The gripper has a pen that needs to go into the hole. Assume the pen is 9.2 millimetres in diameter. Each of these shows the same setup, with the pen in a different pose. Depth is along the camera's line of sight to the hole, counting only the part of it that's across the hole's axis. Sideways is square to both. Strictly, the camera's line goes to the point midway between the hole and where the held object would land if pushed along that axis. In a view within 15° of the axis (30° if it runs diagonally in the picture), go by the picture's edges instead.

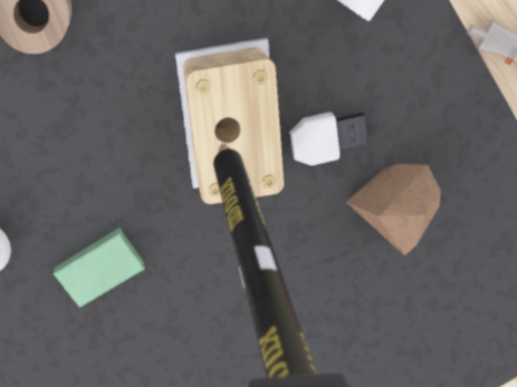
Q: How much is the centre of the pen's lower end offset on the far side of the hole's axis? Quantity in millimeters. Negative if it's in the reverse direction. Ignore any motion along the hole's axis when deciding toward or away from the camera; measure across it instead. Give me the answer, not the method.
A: -7.3

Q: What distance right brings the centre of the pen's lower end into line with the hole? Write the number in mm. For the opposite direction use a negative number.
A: 3.3

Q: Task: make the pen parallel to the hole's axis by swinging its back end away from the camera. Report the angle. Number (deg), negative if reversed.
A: -4

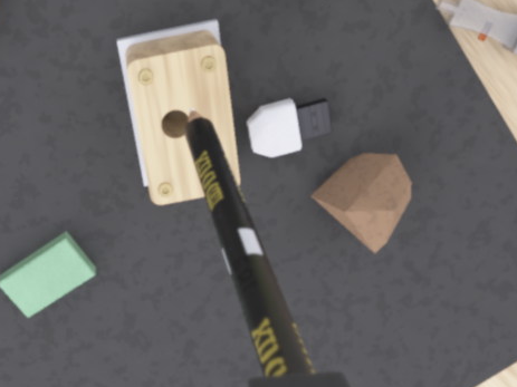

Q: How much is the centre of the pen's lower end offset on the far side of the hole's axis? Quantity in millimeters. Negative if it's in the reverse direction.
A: -5.9

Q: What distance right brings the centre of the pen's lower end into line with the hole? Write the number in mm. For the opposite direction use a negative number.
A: -6.2

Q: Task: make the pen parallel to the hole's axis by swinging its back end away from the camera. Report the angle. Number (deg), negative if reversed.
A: -8

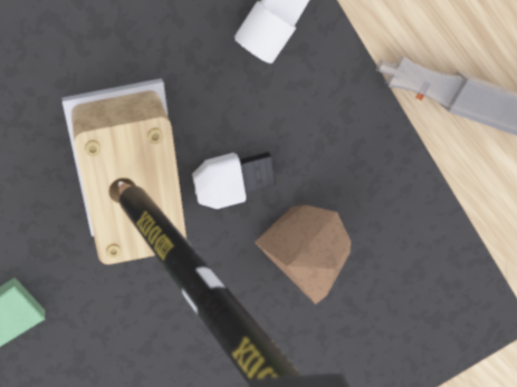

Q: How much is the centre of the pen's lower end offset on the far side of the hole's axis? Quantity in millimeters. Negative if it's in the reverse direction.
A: -4.2

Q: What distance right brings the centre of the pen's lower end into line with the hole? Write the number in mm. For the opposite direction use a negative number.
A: 0.3

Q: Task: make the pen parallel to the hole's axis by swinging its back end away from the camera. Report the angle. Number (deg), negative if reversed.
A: 6

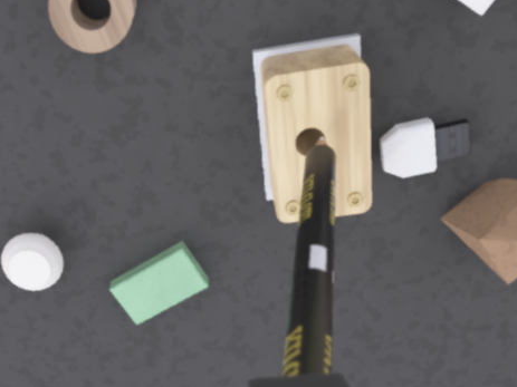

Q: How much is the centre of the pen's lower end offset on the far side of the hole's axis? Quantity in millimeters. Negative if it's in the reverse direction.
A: -0.1

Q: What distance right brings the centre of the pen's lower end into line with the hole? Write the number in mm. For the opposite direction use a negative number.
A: -3.8

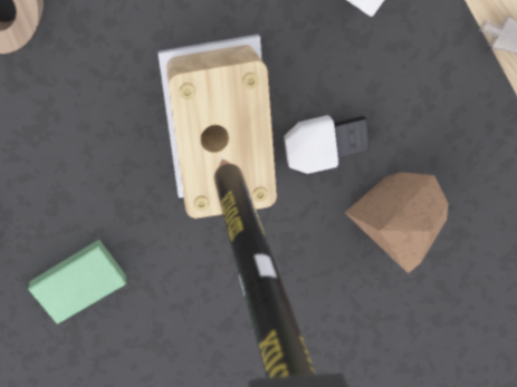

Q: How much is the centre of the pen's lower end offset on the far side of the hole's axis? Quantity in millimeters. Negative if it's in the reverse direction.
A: 5.1

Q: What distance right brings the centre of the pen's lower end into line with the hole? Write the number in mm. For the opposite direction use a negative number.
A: -0.5

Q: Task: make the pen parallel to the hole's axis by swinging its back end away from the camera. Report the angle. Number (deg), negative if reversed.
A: 0

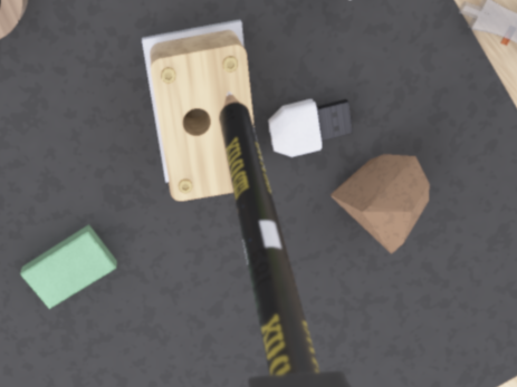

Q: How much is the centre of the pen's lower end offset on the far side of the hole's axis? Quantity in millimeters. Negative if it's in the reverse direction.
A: -10.6

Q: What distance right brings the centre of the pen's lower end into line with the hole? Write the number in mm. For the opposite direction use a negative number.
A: -12.4

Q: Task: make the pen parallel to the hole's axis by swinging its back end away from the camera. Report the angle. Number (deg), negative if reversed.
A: -9

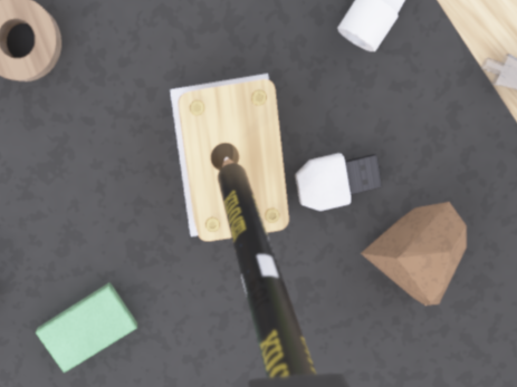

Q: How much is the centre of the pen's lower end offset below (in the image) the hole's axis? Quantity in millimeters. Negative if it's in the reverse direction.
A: 0.1

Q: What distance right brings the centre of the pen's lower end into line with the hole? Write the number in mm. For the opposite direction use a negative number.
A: -0.1

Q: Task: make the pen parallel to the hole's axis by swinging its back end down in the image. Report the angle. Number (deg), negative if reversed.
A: -15
